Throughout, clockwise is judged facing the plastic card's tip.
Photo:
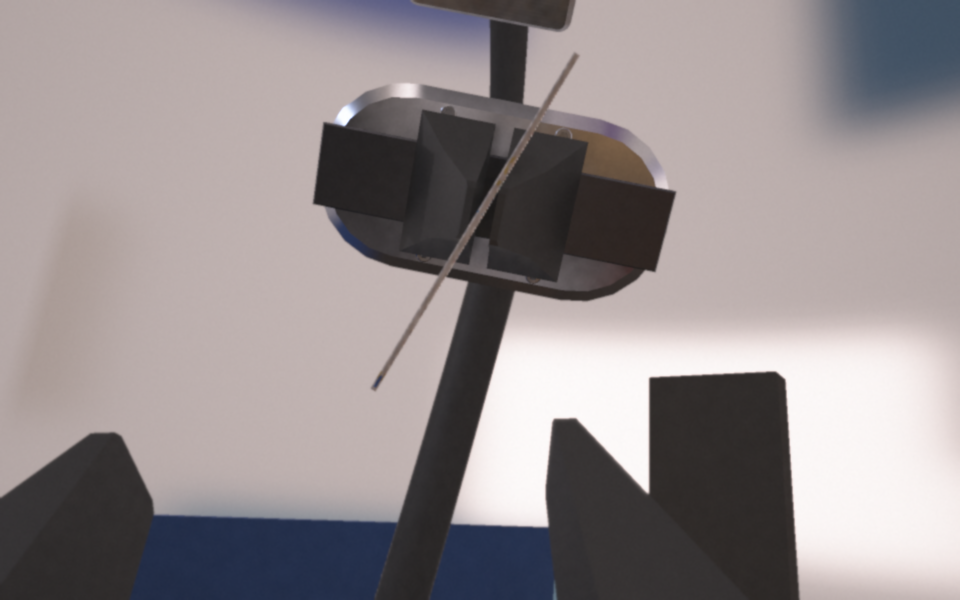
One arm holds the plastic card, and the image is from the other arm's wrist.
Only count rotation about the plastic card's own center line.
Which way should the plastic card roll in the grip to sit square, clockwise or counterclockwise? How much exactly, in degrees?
20° counterclockwise

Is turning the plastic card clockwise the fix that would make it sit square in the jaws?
No
